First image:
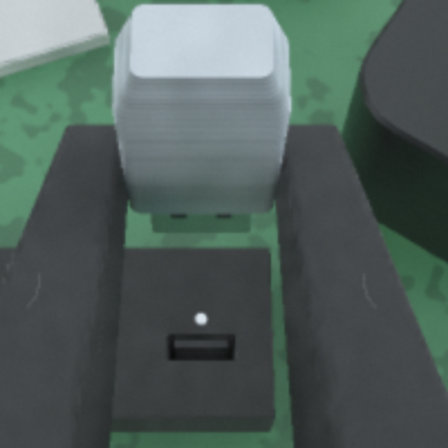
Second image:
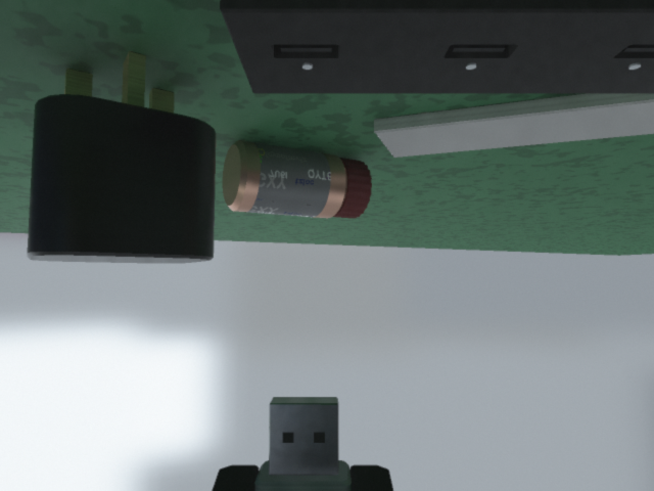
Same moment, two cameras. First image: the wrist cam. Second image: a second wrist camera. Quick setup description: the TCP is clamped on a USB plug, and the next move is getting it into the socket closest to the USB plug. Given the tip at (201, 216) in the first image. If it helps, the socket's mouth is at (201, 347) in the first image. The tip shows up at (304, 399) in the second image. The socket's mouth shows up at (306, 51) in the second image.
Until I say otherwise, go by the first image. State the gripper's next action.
It's lined up and straight, so guide it straight in.

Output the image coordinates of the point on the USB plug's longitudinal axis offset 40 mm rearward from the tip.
(201, 42)

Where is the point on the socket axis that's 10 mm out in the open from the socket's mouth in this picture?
(201, 332)

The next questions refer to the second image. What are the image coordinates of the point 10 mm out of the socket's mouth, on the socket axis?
(305, 103)

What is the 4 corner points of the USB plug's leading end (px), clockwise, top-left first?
(272, 396), (338, 396), (338, 403), (269, 403)

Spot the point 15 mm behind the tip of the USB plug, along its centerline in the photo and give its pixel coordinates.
(304, 488)

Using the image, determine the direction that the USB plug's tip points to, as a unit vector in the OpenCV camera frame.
[0.00, -1.00, 0.08]

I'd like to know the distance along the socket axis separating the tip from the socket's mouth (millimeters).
63.8 mm

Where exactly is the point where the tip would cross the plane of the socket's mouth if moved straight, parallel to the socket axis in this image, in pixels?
(305, 51)

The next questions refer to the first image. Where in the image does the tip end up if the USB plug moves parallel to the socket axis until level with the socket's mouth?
(201, 347)
